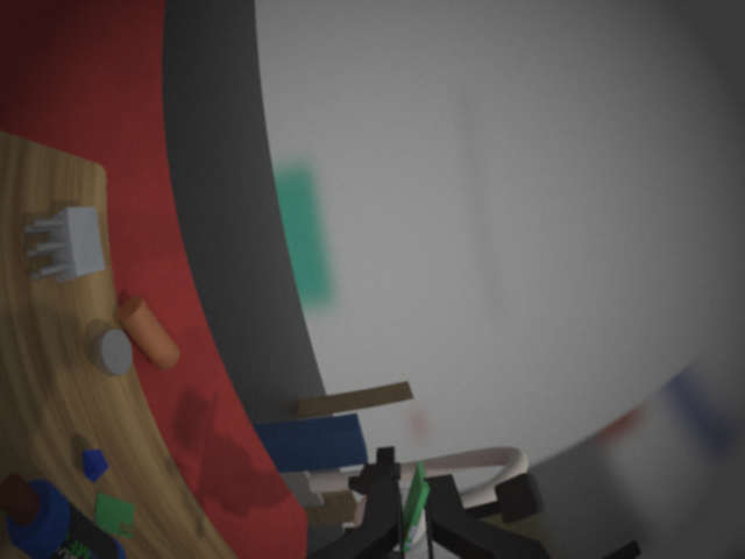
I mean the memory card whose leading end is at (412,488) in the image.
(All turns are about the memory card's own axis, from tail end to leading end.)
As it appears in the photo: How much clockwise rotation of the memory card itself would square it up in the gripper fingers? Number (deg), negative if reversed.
-18
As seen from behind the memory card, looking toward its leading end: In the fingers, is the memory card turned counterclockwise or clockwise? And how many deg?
Clockwise, 18 degrees
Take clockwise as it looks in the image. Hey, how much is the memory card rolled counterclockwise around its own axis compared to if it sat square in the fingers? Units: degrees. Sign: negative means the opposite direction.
-18
